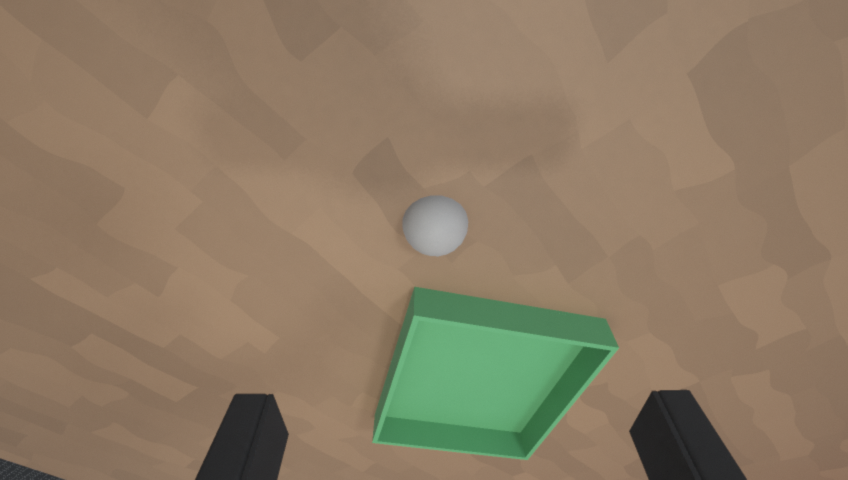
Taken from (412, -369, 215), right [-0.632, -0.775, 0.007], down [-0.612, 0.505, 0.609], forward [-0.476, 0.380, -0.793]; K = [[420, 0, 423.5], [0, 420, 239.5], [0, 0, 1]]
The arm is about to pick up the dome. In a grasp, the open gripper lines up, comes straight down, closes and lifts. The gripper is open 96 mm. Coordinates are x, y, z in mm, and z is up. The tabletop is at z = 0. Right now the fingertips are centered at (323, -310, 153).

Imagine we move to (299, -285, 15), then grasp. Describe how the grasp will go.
It slips out of the fingers as they lift.

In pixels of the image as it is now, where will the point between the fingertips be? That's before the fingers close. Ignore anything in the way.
(431, 221)

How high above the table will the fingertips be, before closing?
15 mm
